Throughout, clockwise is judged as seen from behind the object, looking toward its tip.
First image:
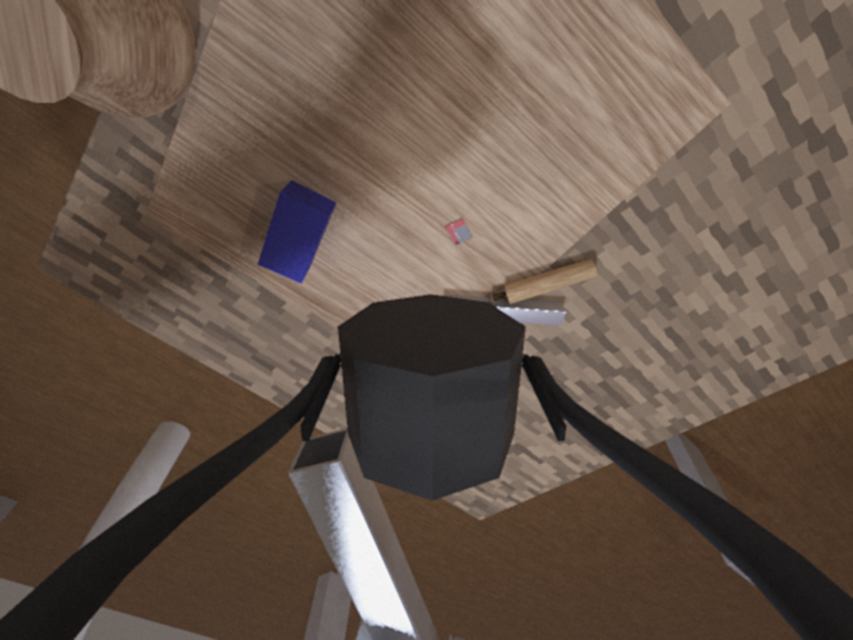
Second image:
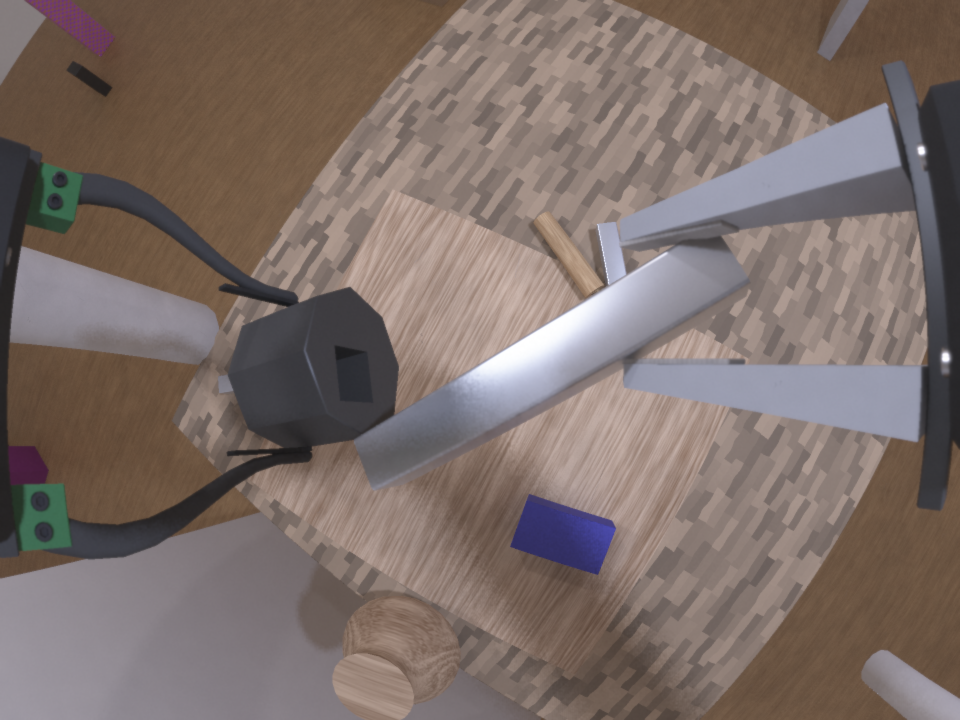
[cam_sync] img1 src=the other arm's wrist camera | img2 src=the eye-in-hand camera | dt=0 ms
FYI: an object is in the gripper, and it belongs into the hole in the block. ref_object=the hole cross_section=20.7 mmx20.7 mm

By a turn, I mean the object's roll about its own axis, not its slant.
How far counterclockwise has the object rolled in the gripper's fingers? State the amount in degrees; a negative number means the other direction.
-5

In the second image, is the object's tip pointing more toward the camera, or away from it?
Away
